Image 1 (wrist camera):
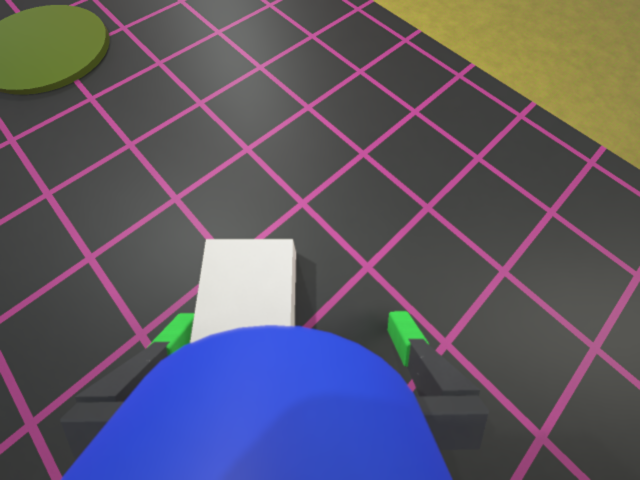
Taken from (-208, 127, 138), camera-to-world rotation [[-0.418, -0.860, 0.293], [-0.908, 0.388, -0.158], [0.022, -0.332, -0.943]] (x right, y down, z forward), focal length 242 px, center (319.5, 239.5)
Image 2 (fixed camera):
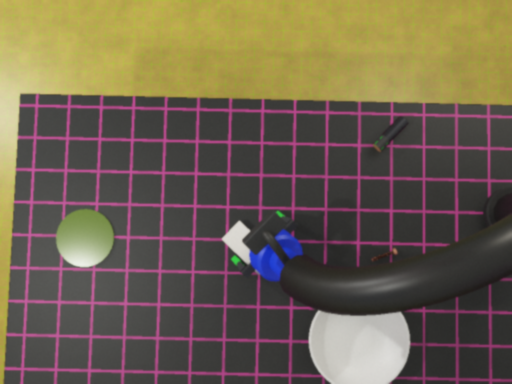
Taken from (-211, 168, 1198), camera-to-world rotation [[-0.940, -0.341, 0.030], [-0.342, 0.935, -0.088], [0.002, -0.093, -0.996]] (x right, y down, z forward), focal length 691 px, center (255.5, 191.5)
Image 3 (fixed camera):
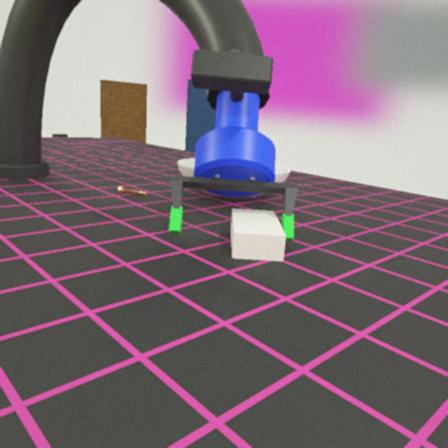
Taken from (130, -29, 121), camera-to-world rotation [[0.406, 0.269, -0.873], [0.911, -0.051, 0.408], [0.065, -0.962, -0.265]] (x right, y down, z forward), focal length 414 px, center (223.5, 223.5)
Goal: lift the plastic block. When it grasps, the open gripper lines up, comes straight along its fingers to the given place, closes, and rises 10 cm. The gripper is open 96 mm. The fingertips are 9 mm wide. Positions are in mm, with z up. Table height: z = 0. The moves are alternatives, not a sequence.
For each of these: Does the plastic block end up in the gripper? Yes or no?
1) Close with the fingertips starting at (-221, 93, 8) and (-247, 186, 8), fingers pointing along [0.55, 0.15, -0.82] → No
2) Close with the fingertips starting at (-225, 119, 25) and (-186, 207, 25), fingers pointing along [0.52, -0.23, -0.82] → No
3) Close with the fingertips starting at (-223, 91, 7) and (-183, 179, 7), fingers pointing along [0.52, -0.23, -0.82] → Yes
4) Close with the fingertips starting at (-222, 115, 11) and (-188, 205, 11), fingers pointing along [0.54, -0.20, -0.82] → Yes
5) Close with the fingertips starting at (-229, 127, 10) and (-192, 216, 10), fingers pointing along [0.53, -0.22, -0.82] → Yes
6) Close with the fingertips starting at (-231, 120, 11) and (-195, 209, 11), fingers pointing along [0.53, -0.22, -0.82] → Yes
